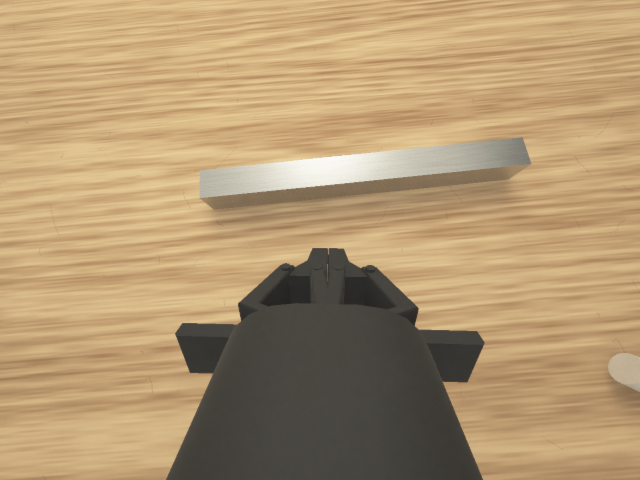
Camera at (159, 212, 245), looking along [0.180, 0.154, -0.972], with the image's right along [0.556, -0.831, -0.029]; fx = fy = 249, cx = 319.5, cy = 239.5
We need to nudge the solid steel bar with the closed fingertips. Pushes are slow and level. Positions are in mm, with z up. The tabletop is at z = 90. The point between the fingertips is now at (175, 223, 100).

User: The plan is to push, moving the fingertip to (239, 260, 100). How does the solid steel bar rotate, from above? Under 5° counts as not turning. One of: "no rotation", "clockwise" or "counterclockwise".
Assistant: clockwise
